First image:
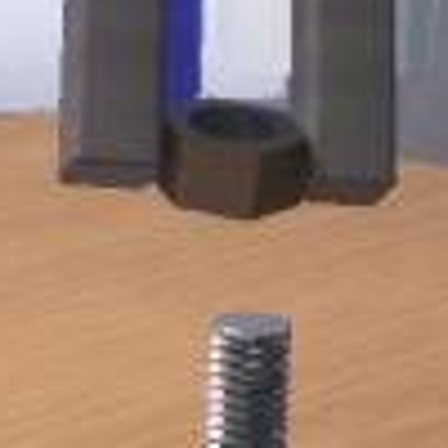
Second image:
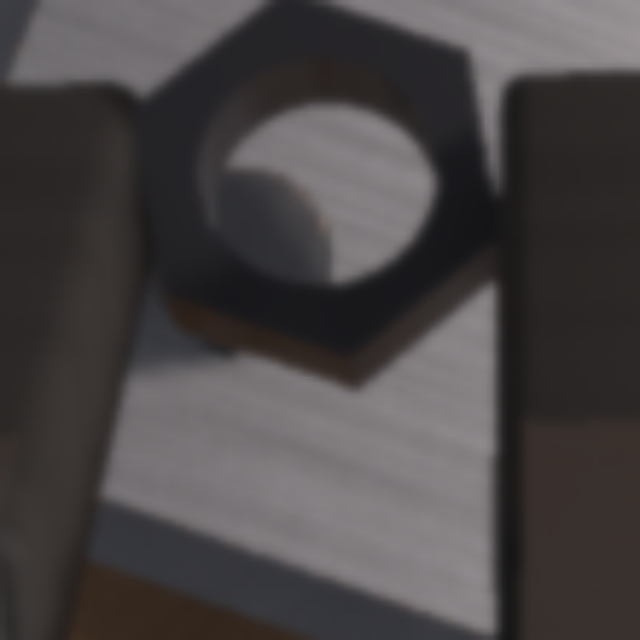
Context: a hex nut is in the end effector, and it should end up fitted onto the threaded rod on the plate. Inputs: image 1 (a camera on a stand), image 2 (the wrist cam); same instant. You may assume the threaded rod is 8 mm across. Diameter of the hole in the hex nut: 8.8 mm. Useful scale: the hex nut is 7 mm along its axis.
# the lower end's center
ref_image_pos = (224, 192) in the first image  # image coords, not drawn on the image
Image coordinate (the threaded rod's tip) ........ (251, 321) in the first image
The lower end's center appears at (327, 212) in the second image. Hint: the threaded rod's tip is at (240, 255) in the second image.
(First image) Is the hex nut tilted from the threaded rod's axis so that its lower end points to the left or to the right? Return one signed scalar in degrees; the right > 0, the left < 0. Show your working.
Lower end at (224, 192)
10 mm back along its center line: (238, 92)
If it were straight, that would be at (228, 86)
The difference has a component of 10.4 px to the right
At about 10.62 px/mm, that's 10.4 / 10.62 = 1.0 mm
Its tail end leans asin(1.0 / 10) = 6° that way, so its lower end points to the left
Answer: -6
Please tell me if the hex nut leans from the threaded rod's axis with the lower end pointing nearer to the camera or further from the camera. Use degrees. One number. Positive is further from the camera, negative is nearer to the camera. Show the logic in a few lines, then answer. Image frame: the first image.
If it were straight, the hex nut would be seen about 78° from end-on
It's seen about 69° from end-on
Its tail end leans 78 - 69 = 9° nearer to the camera, so its lower end points further from the camera
Answer: +9
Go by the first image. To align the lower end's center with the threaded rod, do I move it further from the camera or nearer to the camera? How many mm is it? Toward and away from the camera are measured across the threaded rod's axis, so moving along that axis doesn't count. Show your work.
Lower end at (224, 192), threaded rod at (251, 321)
Gap along the axis ≈ 12.5 mm
Pushed straight on, it lands at (218, 325)
Its miss has a component of 4.5 px nearer to the camera
Scale that way ≈ 2.7 px/mm
Offset = 4.5 / 2.7 = 1.7 mm
Answer: 1.7 mm further
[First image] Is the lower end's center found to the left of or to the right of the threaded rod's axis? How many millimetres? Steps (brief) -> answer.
Lower end at (224, 192), threaded rod at (251, 321)
Gap along the axis ≈ 12.5 mm
Pushed straight on, it lands at (218, 325)
Its miss has a component of 33.6 px to the left
Scale that way ≈ 10.56 px/mm
Offset = 33.6 / 10.56 = 3.2 mm
Answer: 3.2 mm left
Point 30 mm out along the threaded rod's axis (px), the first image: (266, 6)
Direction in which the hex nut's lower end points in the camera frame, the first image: [-0.15, 0.98, 0.15]
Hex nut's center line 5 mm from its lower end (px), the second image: (320, 181)
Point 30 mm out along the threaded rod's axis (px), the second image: (234, 211)
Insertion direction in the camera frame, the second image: [-0.14, 0.07, 0.99]
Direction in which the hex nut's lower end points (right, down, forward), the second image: [-0.07, 0.25, 0.97]
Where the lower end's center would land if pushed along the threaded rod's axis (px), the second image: (322, 231)
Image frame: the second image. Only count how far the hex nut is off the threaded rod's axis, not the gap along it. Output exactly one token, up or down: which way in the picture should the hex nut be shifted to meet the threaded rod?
down
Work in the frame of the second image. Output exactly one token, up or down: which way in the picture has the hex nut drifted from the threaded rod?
up
